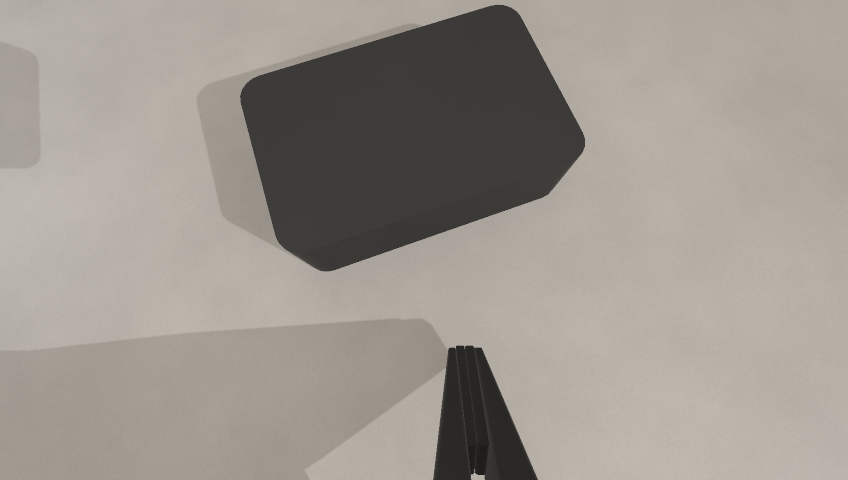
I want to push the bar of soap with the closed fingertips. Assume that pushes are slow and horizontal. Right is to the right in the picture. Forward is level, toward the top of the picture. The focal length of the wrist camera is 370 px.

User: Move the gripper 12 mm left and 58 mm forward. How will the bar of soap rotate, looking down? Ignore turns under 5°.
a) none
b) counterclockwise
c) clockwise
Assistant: a
